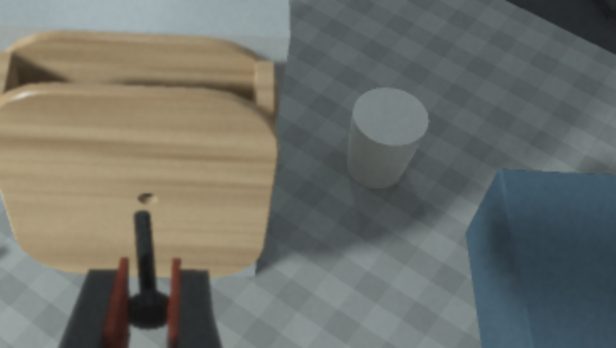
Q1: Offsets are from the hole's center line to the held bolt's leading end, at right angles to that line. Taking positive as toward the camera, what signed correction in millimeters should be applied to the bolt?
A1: -21.9 mm
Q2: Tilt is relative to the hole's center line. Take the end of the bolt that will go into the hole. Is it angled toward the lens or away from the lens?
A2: Away from the lens
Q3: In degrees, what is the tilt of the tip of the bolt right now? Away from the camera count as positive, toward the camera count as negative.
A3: +5°
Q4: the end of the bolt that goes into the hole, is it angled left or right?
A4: left
